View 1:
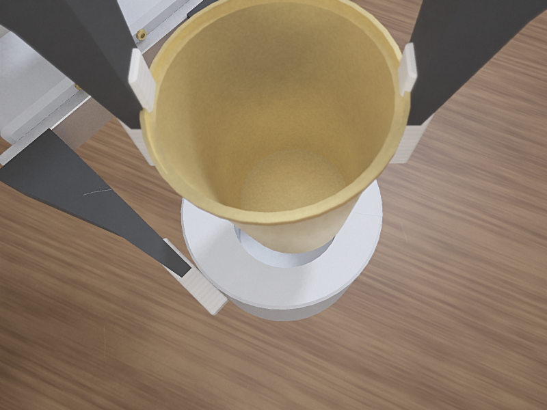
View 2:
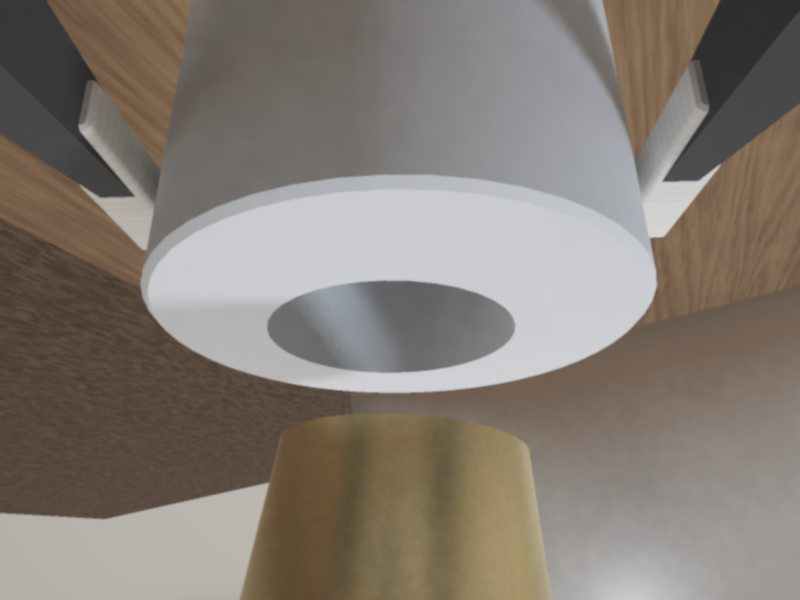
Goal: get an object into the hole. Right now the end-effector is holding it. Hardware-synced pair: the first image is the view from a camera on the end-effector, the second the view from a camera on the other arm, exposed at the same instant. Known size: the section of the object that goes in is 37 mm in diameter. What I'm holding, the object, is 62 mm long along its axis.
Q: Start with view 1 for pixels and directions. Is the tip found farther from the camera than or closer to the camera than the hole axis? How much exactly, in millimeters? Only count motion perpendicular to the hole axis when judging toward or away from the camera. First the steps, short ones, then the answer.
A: View 1: tip at [293, 198], hole at [285, 215]
View 2: tip at [403, 450], hole at [391, 334]
Let g be the gap along the axis, d the offset away from view 1's camera, and s the offset to the right in view 1
s ≈ 2.6 mm
In view 1 it looks 5.4 mm out along the axis: 0.31 g + 0.95 d - 0.03 s = 5.4
In view 2 it looks 17.4 mm out along the axis: 0.93 g - 0.26 d + 0.26 s = 17.4
Solving: g = 18.0 mm, d = -0.1 mm
Answer: Closer, 0.1 mm

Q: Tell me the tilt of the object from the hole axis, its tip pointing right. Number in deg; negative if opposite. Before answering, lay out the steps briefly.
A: Tip at [293, 198]
50 mm back along its center line: [276, 122]
If it were straight, that would be at [294, 120]
The difference has a component of 17.5 px left
At about 4.57 px/mm, that's 17.5 / 4.57 = 3.8 mm
Its tail end leans asin(3.8 / 50) = 4° that way, so its tip points right
Answer: 4
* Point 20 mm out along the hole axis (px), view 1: [285, 196]
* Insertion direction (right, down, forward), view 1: [0.04, 0.33, 0.94]
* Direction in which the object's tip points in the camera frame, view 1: [0.11, 0.32, 0.94]
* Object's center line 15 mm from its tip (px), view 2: [398, 557]
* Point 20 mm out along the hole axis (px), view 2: [391, 461]
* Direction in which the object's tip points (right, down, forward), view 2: [0.05, -0.89, 0.46]
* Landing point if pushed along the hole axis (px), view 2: [402, 338]
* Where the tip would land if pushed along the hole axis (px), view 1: [293, 215]

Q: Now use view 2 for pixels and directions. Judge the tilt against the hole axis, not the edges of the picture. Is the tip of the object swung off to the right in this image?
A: Yes.

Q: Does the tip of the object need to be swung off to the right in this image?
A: No.
